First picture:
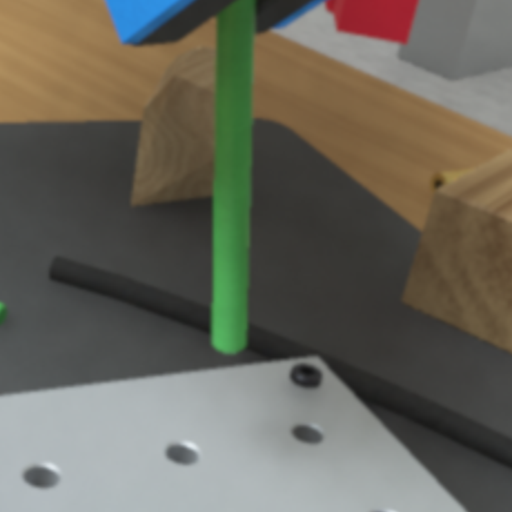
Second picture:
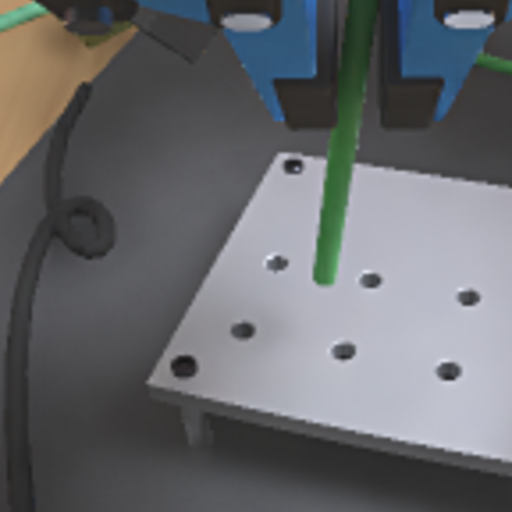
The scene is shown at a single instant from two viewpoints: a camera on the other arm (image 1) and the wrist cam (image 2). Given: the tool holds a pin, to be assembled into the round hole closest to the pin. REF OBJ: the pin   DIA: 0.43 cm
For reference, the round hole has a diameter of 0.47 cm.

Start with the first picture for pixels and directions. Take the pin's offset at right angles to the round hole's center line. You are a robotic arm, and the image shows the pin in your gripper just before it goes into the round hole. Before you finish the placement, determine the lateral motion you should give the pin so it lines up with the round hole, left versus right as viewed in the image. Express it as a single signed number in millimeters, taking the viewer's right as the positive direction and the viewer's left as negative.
-3 mm
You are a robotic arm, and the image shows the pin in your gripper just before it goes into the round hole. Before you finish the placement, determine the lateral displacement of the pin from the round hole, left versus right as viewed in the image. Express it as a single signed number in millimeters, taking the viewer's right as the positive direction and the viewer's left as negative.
+3 mm
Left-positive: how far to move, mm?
3 mm
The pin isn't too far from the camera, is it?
Yes, it is.
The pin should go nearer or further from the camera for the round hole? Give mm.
Nearer, 1 mm.
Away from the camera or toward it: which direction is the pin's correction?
Toward the camera.
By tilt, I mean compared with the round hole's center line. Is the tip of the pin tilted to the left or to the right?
The tip is tilted to the right.
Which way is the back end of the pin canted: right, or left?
It's canted left.
